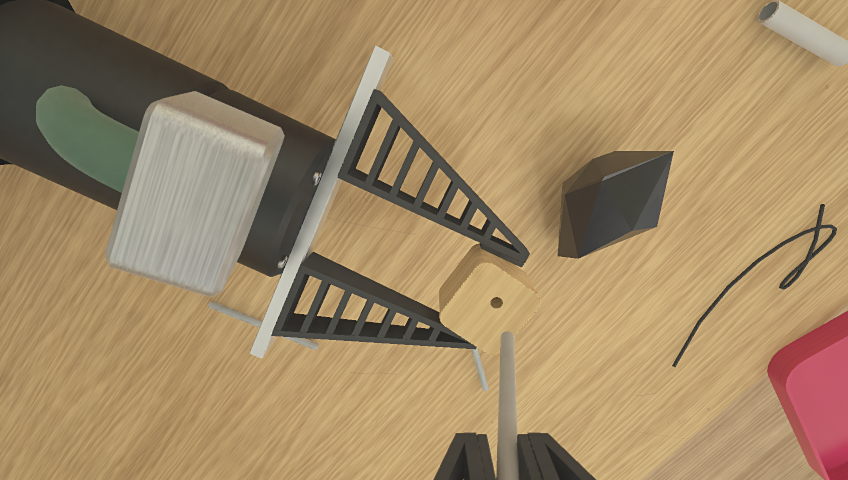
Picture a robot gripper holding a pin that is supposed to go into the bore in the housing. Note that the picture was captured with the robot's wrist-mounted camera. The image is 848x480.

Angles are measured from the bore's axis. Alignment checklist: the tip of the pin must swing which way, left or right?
left
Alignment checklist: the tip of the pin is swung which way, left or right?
right
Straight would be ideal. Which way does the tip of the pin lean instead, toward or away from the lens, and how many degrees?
Away from the lens, 4.4°
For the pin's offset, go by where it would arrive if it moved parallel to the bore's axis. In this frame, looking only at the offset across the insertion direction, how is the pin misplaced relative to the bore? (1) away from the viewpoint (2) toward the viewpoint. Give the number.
1
